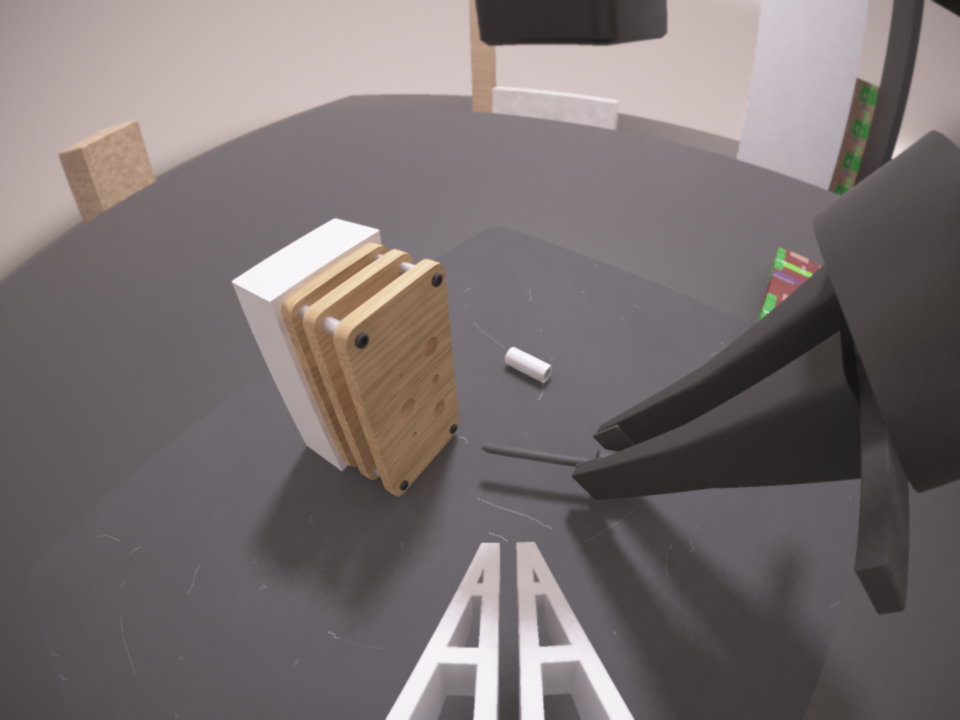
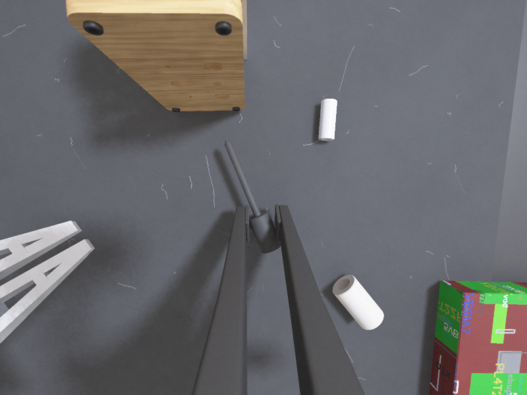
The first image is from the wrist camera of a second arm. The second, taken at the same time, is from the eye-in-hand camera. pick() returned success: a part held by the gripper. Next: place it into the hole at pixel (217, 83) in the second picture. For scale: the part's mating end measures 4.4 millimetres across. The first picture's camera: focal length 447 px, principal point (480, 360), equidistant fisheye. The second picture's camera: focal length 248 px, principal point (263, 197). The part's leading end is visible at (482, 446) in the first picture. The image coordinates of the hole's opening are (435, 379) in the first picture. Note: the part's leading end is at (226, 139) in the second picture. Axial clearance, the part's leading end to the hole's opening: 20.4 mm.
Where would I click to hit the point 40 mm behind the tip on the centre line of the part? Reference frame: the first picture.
(577, 461)
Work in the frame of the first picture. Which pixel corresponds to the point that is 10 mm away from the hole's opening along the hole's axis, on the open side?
(456, 389)
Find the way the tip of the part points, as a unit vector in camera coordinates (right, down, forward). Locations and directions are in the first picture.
[-0.98, -0.14, 0.17]
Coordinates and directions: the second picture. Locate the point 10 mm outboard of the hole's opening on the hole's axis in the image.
(218, 106)
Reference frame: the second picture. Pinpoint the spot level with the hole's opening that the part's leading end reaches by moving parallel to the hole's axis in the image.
(224, 103)
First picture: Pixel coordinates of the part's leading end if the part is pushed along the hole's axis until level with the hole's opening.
(442, 426)
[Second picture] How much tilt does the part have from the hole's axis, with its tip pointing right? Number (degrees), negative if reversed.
-20
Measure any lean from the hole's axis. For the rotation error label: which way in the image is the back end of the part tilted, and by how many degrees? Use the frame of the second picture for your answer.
Right, 20°
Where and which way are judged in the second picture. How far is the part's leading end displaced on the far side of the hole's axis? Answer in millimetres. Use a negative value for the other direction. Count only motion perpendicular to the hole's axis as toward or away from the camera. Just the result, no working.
29.6
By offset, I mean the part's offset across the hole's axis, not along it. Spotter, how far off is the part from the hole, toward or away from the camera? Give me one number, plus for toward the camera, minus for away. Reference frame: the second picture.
-29.6 mm
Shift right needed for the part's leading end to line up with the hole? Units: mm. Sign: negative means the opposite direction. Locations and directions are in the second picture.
-3.0
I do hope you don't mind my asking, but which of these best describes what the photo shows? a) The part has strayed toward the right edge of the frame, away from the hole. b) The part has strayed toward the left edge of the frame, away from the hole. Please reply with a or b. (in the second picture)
a
